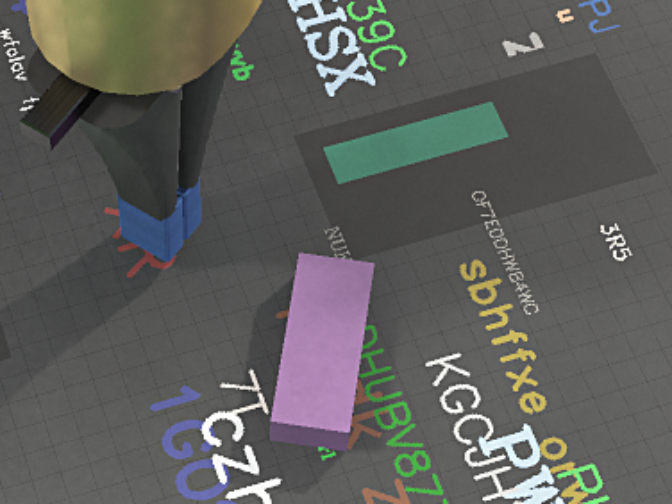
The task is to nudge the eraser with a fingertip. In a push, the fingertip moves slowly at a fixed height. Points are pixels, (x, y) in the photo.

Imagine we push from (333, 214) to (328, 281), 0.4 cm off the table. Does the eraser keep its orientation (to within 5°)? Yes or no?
Yes
